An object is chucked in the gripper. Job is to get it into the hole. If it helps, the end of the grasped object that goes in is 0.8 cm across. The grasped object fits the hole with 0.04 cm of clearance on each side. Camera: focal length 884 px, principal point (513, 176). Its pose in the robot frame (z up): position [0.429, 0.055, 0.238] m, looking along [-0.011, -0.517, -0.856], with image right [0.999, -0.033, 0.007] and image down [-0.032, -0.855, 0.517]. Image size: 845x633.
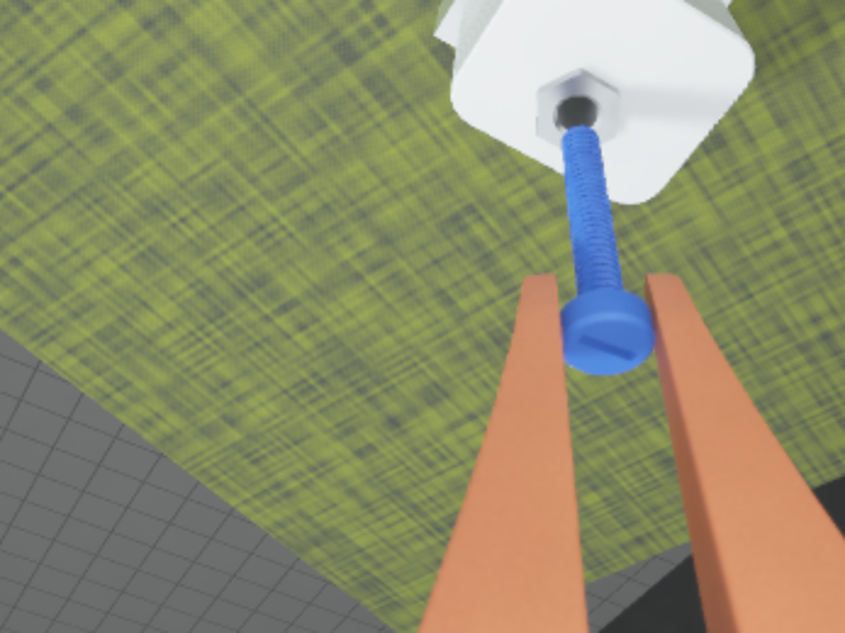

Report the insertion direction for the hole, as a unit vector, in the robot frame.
[0.00, 0.00, -1.00]

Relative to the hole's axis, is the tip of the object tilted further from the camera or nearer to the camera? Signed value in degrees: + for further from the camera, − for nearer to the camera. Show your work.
If it were straight, the object would be seen about 29° from end-on
It's seen about 38° from end-on
Its back end leans 38 - 29 = 9° further from the camera, so its tip points nearer to the camera
Answer: -9

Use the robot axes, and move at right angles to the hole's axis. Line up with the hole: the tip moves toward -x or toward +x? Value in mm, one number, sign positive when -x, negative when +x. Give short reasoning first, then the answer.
Move to the right ≈ 0.3 mm, along [0.99, 0.14, 0.00]
Move further from the camera ≈ 1.0 mm, along [0.14, -0.99, 0.00]
x: 0.3 × 0.99 + 1.0 × 0.14 = 0.4 mm
Answer: -0.4

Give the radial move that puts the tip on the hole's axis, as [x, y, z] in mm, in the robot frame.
[0.5, -1.0, 0.0]
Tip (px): (580, 140)
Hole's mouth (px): (577, 116)
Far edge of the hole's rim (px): (580, 133)
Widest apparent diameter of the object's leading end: 38 px
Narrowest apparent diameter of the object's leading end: 29 px
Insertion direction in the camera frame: [-0.01, -0.52, 0.86]
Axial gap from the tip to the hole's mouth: 12.5 mm
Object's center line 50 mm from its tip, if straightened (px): (603, 295)
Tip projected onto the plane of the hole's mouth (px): (575, 112)
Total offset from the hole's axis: 1.1 mm
